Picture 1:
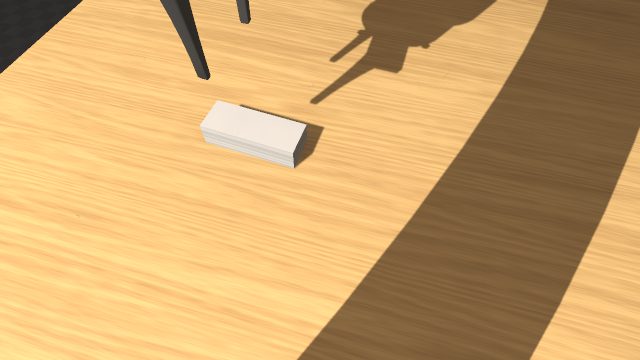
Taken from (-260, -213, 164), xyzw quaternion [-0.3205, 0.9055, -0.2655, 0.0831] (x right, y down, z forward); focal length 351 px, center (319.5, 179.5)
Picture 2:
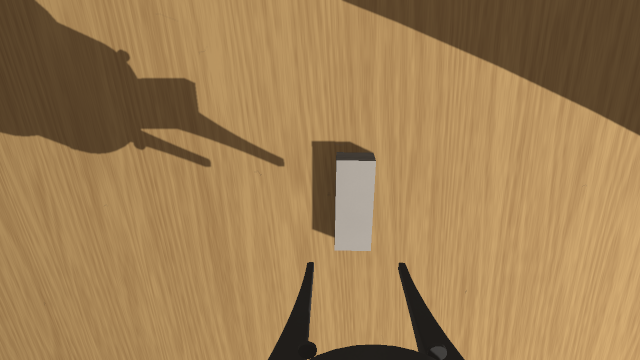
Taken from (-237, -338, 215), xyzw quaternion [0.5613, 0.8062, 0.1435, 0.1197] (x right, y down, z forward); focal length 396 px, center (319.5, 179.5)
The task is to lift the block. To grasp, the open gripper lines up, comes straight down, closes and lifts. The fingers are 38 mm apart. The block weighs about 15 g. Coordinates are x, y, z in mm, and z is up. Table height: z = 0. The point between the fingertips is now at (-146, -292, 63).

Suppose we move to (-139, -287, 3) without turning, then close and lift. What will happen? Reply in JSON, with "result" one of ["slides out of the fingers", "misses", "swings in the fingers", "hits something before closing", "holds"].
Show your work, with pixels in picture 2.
Open fingertips: (323, 221) and (387, 221)
Their height above the table: 3 mm
Way in: clear.
The fingers overlap it by 12 mm from their tips.
Width at the pads: 20 mm
Once gripped, the pads press on it head-on.
Weight: about 15 g
Center of mass: (353, 202), 14 mm horizontally from the middle of where it's gripped
The pads can hold that.
Answer: {"result": "holds"}

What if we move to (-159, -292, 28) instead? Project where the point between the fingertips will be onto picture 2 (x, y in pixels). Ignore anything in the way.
(361, 208)

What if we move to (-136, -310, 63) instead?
(311, 270)

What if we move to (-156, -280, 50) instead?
(387, 241)

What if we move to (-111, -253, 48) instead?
(399, 325)
